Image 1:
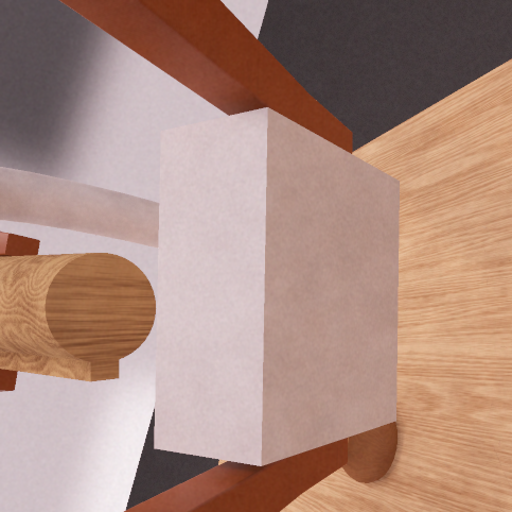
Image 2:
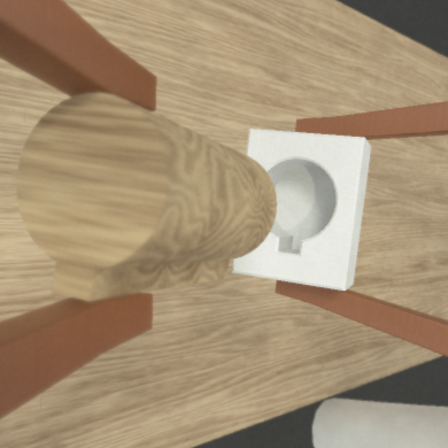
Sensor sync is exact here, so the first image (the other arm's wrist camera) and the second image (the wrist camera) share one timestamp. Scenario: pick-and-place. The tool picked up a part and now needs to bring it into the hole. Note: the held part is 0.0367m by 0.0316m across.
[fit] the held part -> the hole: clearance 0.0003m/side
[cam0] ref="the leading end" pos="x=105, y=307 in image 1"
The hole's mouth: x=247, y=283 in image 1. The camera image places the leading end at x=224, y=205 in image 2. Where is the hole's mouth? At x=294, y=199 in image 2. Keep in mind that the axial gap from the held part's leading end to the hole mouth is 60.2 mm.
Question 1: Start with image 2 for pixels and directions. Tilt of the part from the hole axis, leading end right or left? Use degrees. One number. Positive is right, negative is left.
1.2

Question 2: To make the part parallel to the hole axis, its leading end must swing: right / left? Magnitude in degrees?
left, 1.2 degrees

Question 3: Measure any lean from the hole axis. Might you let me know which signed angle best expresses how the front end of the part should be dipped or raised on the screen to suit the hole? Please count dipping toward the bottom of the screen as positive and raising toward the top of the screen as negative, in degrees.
-1.8°

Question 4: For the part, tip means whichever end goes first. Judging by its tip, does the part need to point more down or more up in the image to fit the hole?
up

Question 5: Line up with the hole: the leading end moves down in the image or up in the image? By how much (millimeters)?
up, 4.2 mm

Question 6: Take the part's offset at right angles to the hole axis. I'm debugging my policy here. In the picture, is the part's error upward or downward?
Downward

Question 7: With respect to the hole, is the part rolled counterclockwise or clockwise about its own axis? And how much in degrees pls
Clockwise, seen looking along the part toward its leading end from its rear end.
clockwise, 1.8 degrees

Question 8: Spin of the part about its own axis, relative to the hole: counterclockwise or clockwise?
clockwise
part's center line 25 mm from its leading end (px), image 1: x=56, y=306
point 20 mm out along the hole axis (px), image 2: x=282, y=197
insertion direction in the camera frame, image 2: [0.32, -0.01, 0.95]
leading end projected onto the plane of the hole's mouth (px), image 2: x=277, y=210
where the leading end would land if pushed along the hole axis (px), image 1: x=267, y=306

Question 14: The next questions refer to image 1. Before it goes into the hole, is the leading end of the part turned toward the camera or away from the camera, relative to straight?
toward

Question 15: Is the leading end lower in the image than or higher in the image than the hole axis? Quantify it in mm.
lower, 5.5 mm

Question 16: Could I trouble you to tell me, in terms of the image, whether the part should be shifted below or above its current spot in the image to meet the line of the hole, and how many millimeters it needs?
Above, 5.5 mm
